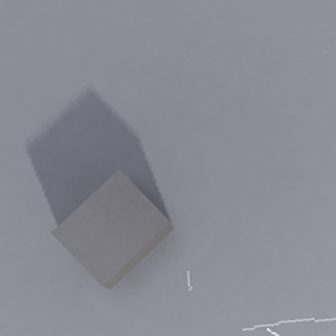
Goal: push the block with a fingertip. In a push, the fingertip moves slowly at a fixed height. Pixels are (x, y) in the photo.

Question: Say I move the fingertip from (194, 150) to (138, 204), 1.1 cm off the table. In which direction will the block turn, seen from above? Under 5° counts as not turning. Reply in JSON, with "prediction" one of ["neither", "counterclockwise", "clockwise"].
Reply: {"prediction": "neither"}
